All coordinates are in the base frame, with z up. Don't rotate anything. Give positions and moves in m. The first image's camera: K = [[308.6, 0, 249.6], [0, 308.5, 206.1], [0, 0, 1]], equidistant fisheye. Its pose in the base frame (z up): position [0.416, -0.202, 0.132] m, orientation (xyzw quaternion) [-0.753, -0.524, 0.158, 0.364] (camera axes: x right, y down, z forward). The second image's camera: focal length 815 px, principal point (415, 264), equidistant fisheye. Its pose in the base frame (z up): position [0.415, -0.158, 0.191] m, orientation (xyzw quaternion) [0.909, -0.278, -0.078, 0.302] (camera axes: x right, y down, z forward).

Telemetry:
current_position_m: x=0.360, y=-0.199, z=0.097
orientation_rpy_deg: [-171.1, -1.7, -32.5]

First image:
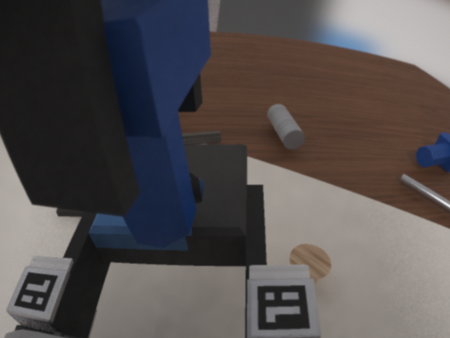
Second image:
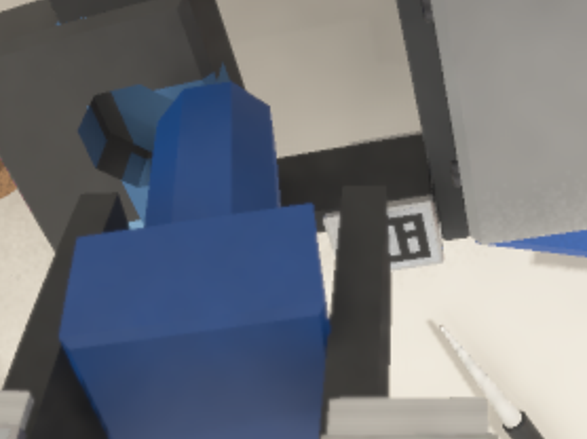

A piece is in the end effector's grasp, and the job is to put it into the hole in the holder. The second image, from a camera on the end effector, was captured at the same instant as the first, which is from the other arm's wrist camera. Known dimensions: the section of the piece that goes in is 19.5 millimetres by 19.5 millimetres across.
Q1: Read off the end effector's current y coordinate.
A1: -0.199 m
